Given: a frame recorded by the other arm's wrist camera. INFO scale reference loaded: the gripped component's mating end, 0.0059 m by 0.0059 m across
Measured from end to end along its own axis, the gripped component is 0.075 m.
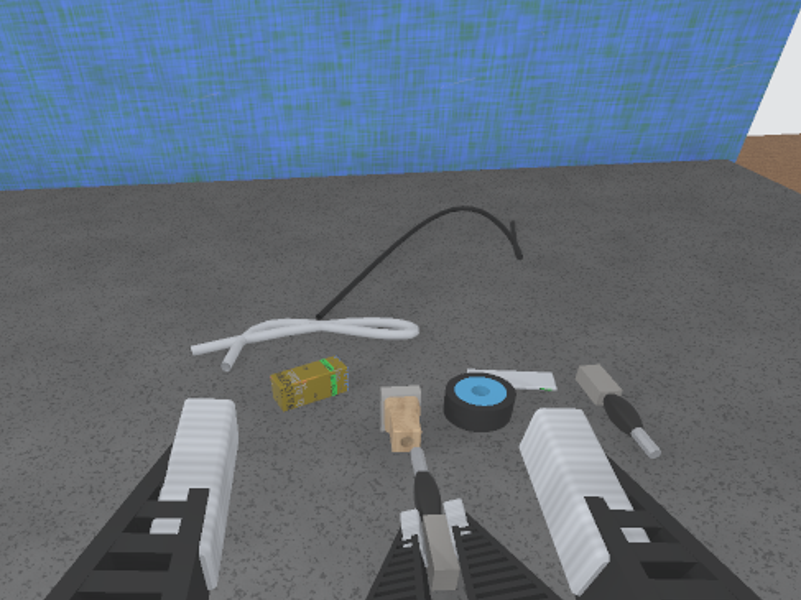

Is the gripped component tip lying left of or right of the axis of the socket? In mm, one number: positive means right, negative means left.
+3.6
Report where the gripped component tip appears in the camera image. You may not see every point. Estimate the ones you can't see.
(416, 451)
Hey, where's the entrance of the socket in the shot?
(406, 441)
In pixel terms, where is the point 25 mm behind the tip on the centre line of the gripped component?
(424, 487)
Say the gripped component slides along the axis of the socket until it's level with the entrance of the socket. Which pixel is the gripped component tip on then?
(413, 438)
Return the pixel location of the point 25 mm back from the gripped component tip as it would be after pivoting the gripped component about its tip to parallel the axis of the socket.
(424, 488)
